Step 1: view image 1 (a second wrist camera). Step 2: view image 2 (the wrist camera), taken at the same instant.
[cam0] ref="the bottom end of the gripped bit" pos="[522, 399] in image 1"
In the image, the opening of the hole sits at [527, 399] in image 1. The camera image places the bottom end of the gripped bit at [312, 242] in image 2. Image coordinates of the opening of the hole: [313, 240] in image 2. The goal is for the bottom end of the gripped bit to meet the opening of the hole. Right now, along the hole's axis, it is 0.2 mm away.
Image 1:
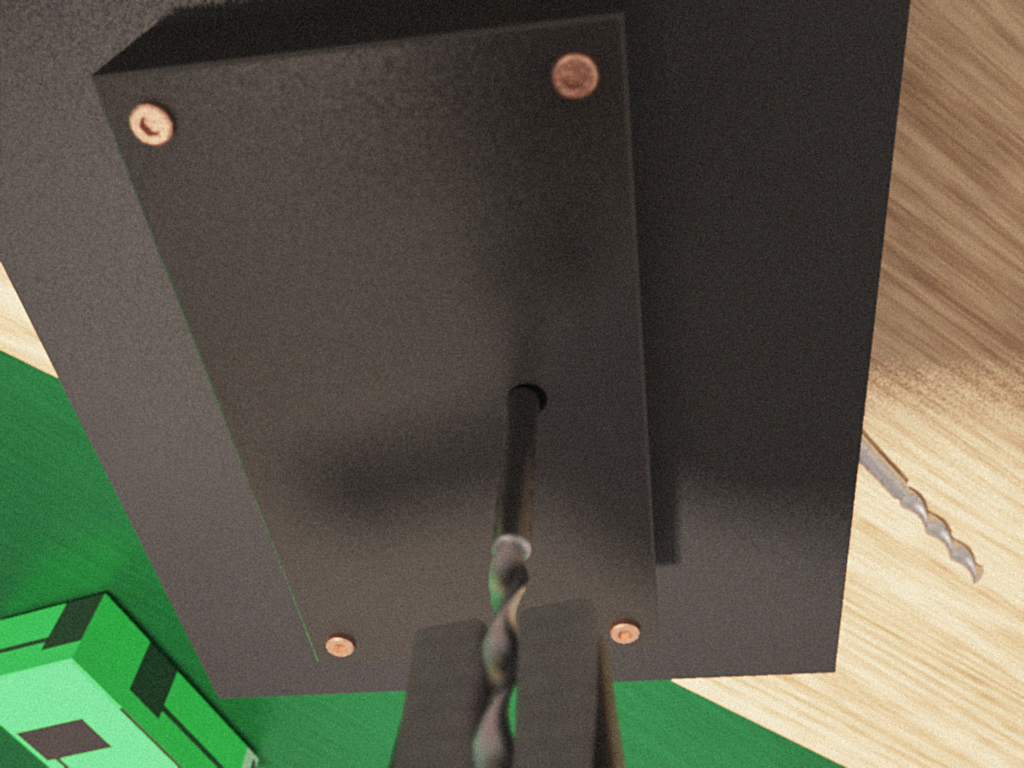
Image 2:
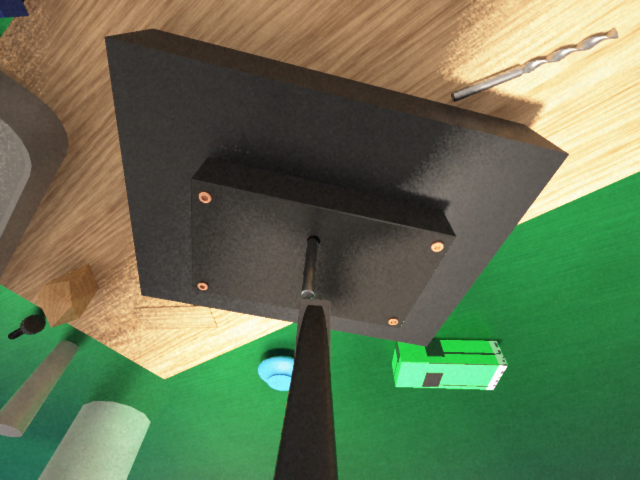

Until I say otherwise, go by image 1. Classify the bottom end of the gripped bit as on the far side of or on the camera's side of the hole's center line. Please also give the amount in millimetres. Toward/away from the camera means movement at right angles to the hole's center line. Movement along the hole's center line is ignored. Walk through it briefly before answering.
Image 1: leading end at [522, 399], hole at [527, 399]
Image 2: leading end at [312, 242], hole at [313, 240]
Let g be the gap along the axis, d the offset away from image 1's camera, and s the offset to the right in image 1
s ≈ -0.6 mm
In image 1 it looks -0.1 mm out along the axis: 0.6 g + 0.8 d = -0.1
In image 2 it looks -0.4 mm across the axis (right is positive): 0.95 d + 0.32 s = -0.4
Solving: g = 0.1 mm, d = -0.2 mm
Final answer: Camera's side, 0.2 mm
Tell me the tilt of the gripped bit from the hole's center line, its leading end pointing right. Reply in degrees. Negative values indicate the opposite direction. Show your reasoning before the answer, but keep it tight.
Leading end at [522, 399]
50 mm back along its center line: [497, 735]
If it were straight, that would be at [502, 737]
The difference has a component of 5.2 px left
At about 11.28 px/mm, that's 5.2 / 11.28 = 0.5 mm
Its back end leans asin(0.5 / 50) = 1° that way, so its leading end points right
Final answer: 1
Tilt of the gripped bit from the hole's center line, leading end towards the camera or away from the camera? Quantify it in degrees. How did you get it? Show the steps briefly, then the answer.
Leading end at [522, 399]
50 mm back along its center line: [497, 735]
If it were straight, that would be at [502, 737]
The difference has a component of 1.5 px towards the camera
At about 6.62 px/mm, that's 1.5 / 6.62 = 0.2 mm
Its back end leans asin(0.2 / 50) = 0° that way
Final answer: 0 degrees
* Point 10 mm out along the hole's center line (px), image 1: [524, 448]
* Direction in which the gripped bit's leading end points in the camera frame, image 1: [0.05, -0.58, 0.81]
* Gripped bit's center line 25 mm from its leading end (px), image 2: [308, 289]
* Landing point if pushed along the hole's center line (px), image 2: [312, 241]
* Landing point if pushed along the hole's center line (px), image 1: [522, 398]
